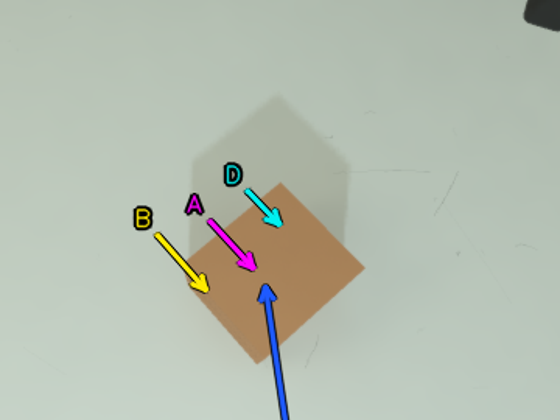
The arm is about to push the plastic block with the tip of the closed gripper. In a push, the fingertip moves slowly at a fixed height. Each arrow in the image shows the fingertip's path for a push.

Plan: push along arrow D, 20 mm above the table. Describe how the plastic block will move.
It slides, and turns clockwise by about 20° (seen from above).
